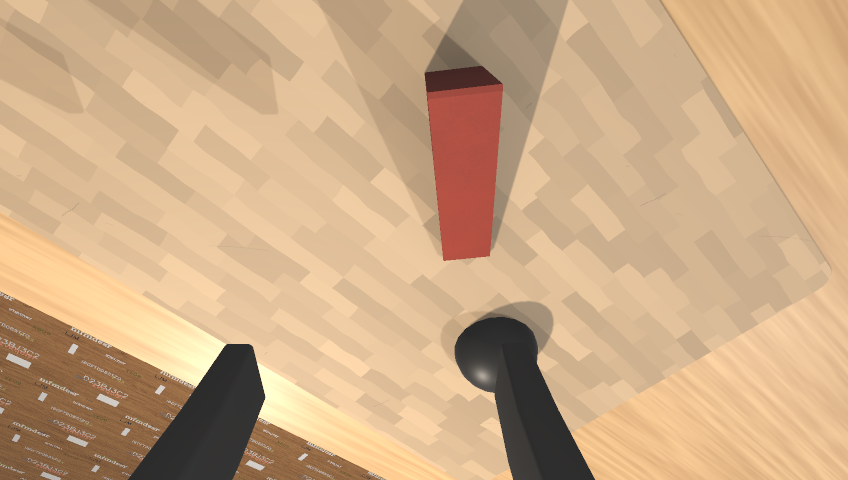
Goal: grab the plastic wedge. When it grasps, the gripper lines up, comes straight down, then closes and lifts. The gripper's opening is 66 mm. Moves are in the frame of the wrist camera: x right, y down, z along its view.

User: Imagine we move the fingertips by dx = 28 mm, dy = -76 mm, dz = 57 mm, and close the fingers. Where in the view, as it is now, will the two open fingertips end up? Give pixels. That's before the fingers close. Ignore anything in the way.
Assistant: (382, 145) and (540, 146)

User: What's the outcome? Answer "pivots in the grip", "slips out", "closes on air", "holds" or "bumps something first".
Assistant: holds

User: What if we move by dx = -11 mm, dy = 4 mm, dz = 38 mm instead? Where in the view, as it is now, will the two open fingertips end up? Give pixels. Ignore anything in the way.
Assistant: (270, 350) and (449, 349)

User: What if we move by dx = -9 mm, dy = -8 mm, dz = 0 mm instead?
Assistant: (225, 345) and (464, 344)
